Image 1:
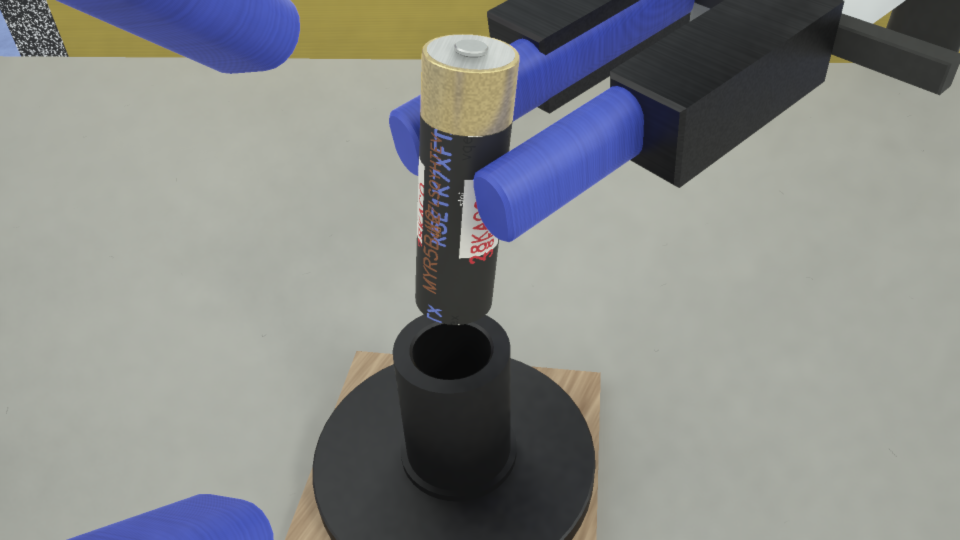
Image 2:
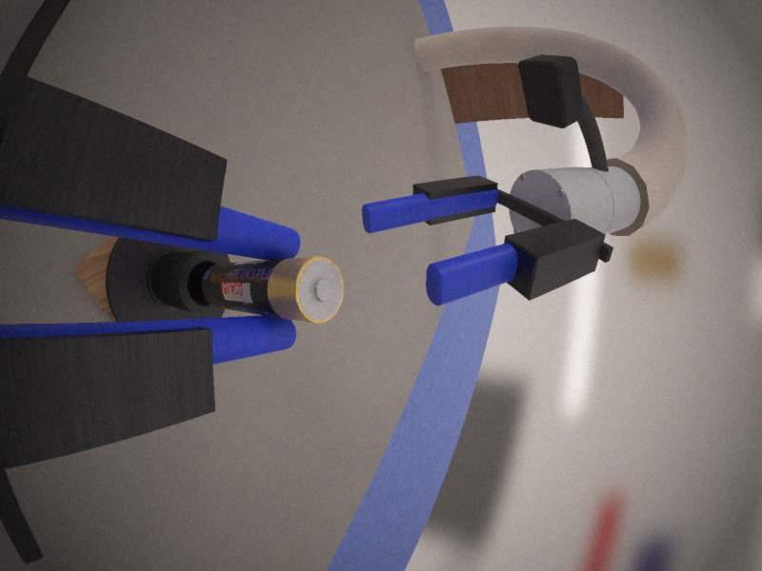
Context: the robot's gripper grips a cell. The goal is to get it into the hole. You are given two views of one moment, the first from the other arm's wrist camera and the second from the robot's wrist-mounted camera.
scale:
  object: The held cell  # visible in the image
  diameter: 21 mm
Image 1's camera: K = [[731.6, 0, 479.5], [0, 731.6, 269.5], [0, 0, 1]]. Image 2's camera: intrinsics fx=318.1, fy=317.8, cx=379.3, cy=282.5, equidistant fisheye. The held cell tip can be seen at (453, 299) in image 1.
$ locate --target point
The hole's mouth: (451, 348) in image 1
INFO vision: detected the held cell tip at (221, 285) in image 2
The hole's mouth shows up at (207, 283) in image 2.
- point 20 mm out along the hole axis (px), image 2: (226, 286)
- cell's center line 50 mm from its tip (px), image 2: (283, 288)
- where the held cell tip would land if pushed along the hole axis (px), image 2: (204, 283)
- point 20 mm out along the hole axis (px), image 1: (447, 296)
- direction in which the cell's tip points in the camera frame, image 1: [-0.08, 0.78, 0.62]
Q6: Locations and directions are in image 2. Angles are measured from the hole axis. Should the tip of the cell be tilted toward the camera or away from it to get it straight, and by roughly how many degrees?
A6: Toward the camera, 5.6°
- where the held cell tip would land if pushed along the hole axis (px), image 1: (456, 345)
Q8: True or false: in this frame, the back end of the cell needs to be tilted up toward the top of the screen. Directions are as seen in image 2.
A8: False
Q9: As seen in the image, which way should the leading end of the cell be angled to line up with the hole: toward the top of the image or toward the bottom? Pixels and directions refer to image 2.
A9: top
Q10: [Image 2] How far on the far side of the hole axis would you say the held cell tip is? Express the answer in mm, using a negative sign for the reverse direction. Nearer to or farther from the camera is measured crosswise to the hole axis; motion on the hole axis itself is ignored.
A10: -1.8
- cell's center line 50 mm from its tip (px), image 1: (465, 135)
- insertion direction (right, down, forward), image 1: [0.03, 0.77, 0.64]
